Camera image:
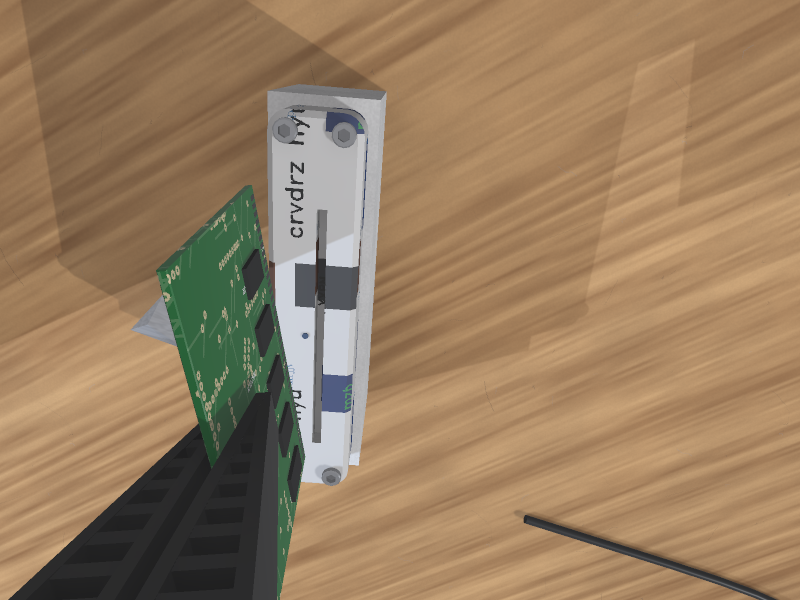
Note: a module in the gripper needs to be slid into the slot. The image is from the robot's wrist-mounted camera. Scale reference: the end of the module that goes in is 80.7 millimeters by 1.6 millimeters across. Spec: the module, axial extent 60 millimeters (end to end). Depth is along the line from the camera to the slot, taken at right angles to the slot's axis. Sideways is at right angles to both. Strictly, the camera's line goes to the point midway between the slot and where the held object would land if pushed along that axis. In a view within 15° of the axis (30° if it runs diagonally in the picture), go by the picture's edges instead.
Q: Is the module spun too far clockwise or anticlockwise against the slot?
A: anticlockwise

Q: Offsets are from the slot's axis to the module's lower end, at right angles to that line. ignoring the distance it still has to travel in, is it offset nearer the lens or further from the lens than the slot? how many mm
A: nearer the lens, 9 mm

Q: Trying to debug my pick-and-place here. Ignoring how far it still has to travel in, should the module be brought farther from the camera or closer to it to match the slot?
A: Farther

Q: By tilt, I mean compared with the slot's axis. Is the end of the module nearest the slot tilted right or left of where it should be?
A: left

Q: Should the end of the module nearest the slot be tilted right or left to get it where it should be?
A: right

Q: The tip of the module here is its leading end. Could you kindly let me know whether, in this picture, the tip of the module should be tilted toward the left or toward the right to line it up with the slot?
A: The tip should be tilted toward the right.

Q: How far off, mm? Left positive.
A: 11 mm

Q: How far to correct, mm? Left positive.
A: -11 mm
